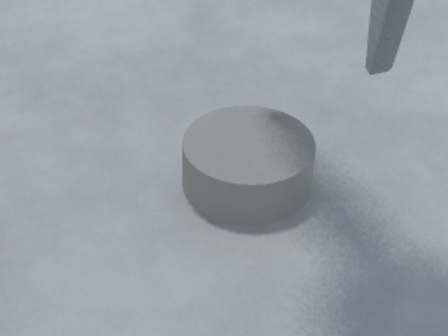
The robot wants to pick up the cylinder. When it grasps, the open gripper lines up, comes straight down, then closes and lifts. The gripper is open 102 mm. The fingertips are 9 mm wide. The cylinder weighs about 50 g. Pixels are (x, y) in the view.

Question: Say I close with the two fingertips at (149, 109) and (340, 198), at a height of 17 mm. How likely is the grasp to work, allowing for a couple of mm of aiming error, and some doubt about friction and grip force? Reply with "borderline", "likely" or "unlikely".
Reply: likely
